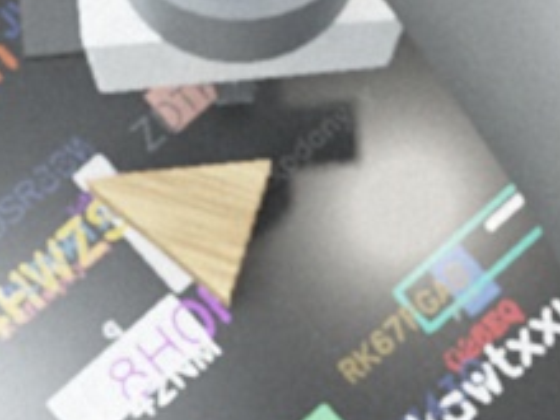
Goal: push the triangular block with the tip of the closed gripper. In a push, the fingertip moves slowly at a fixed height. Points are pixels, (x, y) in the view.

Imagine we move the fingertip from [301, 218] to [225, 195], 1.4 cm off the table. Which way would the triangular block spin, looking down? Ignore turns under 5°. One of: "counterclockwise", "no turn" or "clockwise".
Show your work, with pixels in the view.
In the view, it goes mostly left.
The center of mass is at [194, 219].
The push's line passes above the center of mass.
Pushing left, above the center of mass, turns it counterclockwise.
Answer: counterclockwise
